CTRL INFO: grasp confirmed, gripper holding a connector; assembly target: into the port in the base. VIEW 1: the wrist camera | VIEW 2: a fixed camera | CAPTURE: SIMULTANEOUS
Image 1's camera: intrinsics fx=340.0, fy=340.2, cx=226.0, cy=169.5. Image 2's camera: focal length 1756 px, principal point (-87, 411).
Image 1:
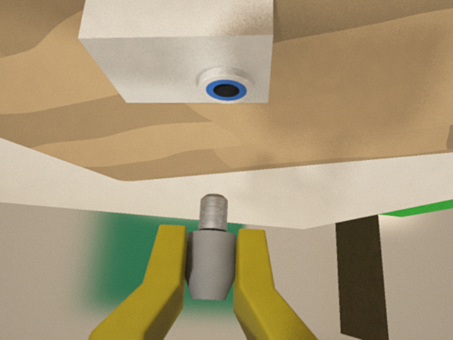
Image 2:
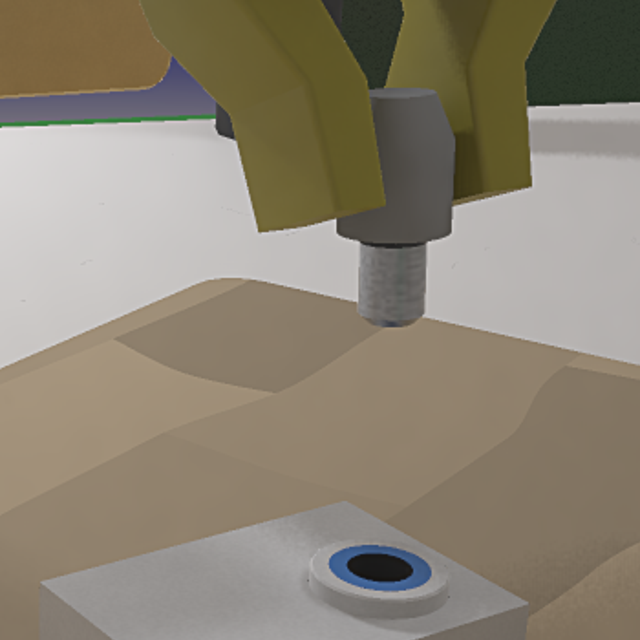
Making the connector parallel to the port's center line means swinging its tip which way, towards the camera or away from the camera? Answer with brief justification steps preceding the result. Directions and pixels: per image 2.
Tip at (390, 321)
30 mm back along its center line: (396, 125)
If it were straight, that would be at (407, 127)
The difference has a component of 3.1 px away from the camera
At about 1.53 px/mm, that's 3.1 / 1.53 = 2.0 mm
Its rear end leans asin(2.0 / 30) = 4° that way, so its tip points towards the camera
So: away
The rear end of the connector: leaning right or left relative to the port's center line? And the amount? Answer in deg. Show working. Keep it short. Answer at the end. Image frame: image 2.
Tip at (390, 321)
30 mm back along its center line: (396, 125)
If it were straight, that would be at (407, 127)
The difference has a component of 11.3 px left
At about 7.04 px/mm, that's 11.3 / 7.04 = 1.6 mm
Its rear end leans asin(1.6 / 30) = 3° that way, so its tip points right
So: left, 3°
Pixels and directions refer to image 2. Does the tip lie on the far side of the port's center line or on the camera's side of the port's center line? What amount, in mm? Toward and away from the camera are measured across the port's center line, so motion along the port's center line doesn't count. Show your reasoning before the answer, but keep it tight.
Image 2: tip at (390, 321), port at (379, 567)
Image 1: tip at (214, 196), port at (226, 90)
Let g be the gap along the axis, d the offset away from image 2's camera, and s the offset to the right in image 2
s ≈ -1.6 mm
In image 2 it looks 37.5 mm out along the axis: 0.89 g + 0.45 d = 37.5
In image 1 it looks 37.3 mm out along the axis: 0.87 g - 0.4 d + 0.3 s = 37.3
Solving: g = 42.8 mm, d = -1.3 mm
So: camera's side, 1.3 mm
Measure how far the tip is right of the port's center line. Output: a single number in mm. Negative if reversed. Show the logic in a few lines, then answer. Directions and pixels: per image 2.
Tip at (390, 321), port at (379, 567)
Gap along the axis ≈ 42.8 mm
Pushed straight in, it lands at (368, 571)
Its miss has a component of 10.5 px left
Scale that way ≈ 6.38 px/mm
Offset = 10.5 / 6.38 = 1.6 mm
So: -1.6
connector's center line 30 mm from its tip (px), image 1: (209, 284)
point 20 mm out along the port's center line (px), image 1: (223, 137)
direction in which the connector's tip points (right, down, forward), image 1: [0.04, -0.93, 0.37]
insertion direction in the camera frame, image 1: [0.04, -0.96, 0.29]
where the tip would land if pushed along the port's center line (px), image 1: (220, 90)
